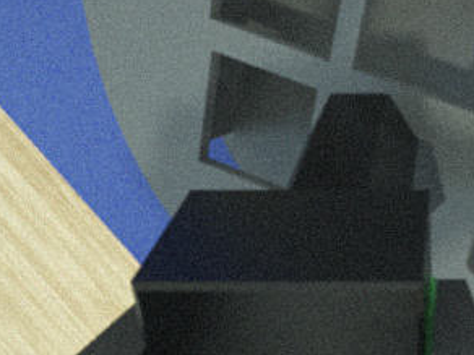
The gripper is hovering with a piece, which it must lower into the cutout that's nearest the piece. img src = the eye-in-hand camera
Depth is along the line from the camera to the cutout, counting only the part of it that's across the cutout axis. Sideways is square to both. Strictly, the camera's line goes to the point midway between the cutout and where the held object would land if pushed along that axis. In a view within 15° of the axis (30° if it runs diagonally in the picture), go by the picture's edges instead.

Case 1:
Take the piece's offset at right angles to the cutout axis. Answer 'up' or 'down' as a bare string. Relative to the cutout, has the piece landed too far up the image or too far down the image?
up
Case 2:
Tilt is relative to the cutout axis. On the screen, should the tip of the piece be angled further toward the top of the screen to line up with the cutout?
No
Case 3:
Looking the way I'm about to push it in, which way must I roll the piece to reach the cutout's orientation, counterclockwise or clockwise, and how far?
Clockwise, 14°.
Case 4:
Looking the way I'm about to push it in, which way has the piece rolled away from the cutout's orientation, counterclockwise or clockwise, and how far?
Counterclockwise, 14°.
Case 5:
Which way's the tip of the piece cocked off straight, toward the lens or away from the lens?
Away
